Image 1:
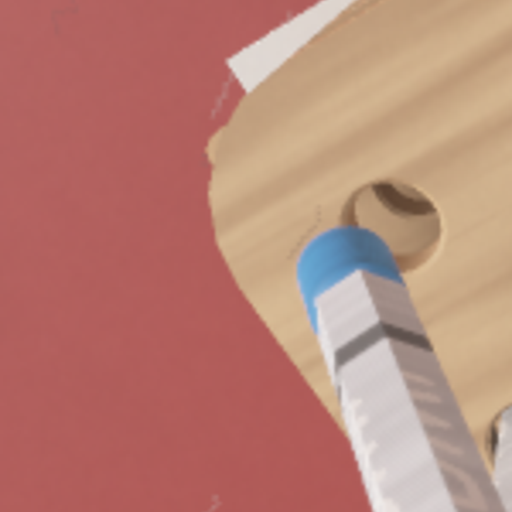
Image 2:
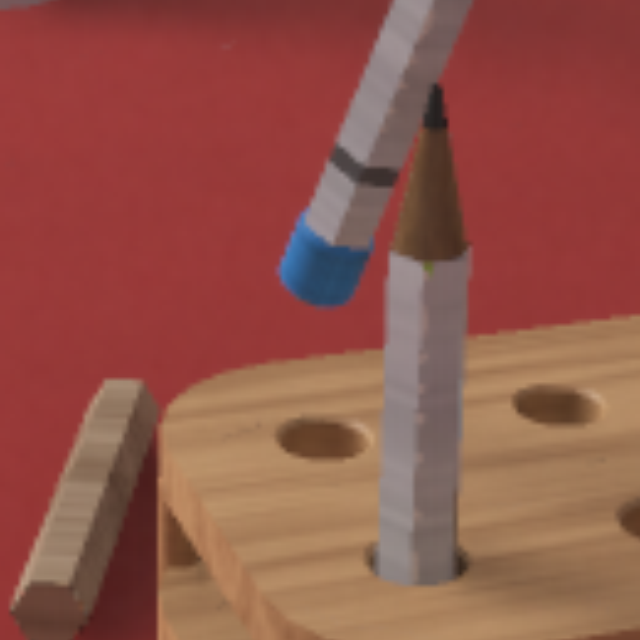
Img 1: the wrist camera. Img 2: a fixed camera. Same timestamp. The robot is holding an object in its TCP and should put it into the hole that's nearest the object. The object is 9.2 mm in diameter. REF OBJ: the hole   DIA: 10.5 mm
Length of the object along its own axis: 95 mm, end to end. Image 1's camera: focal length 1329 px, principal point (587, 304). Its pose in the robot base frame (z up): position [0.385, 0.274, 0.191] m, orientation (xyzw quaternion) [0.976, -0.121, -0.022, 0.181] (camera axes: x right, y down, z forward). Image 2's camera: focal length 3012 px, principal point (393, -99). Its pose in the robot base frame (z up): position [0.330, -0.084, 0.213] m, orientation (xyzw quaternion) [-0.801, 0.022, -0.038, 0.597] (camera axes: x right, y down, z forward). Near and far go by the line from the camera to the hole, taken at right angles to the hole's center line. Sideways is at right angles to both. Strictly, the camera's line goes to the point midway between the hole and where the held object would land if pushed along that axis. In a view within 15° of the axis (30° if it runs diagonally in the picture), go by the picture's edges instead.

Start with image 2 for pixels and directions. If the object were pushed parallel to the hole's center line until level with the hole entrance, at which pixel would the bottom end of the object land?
(310, 427)
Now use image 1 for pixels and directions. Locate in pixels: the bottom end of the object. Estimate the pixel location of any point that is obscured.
(343, 264)
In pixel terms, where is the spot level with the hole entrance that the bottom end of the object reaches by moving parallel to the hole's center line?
(372, 209)
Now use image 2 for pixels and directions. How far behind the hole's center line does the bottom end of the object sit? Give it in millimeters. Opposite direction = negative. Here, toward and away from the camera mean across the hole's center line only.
2.6
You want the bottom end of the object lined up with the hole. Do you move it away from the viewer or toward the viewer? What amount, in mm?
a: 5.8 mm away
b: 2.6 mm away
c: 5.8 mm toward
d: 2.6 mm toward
d
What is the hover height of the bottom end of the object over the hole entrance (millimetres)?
18.0
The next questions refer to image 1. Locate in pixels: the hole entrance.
(392, 229)
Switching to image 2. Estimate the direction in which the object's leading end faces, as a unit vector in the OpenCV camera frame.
[-0.33, 0.82, 0.48]
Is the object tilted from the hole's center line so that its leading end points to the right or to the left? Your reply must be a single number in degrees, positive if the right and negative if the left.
-16.9
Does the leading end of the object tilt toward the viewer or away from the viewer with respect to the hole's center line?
away
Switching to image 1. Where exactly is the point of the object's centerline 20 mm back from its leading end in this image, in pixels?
(386, 376)
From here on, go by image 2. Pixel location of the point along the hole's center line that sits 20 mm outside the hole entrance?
(329, 280)
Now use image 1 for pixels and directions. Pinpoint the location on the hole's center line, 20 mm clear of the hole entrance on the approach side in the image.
(363, 294)
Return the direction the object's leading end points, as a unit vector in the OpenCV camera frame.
[-0.33, -0.49, 0.81]
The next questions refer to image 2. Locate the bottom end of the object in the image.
(314, 286)
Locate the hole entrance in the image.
(324, 437)
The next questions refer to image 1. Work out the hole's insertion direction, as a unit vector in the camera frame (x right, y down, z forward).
[0.00, -0.36, 0.93]
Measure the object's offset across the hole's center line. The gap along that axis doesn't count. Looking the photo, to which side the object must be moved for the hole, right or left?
Right
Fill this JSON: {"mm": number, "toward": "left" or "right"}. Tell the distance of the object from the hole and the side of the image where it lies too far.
{"mm": 2.9, "toward": "left"}
